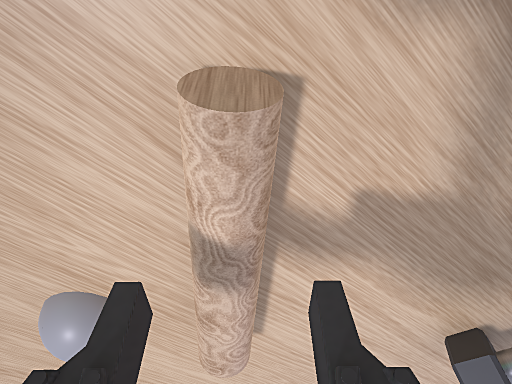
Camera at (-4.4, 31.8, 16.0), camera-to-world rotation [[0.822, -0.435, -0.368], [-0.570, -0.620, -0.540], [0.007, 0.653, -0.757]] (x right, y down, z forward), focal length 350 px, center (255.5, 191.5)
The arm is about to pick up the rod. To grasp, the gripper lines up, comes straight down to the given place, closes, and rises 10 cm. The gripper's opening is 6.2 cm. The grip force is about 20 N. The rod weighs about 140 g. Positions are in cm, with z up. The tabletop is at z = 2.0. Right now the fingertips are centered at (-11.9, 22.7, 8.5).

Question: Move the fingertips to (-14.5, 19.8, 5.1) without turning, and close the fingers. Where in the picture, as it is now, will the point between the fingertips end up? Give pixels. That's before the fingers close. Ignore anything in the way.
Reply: (227, 282)

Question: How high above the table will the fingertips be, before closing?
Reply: 3.1 cm

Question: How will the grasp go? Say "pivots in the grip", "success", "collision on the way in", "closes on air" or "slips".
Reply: slips

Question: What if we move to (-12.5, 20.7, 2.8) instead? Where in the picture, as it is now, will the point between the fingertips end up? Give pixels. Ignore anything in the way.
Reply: (247, 225)

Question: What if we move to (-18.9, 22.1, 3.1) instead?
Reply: (145, 259)

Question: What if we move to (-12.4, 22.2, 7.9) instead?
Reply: (227, 294)

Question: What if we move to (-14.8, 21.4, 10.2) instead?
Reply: (189, 375)
